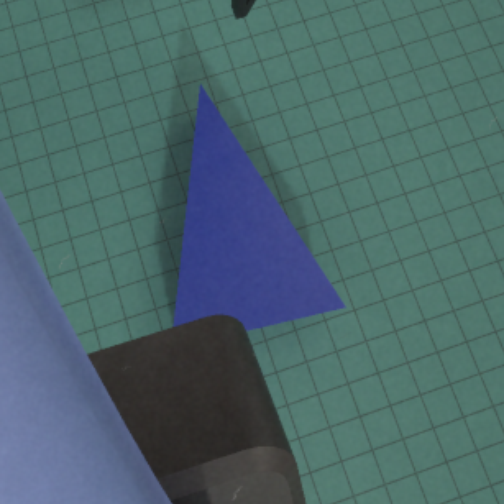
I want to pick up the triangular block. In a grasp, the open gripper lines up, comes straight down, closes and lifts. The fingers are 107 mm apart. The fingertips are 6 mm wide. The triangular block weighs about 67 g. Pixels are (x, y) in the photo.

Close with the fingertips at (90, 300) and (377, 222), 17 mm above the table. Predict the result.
It's held firmly, and lifts cleanly.
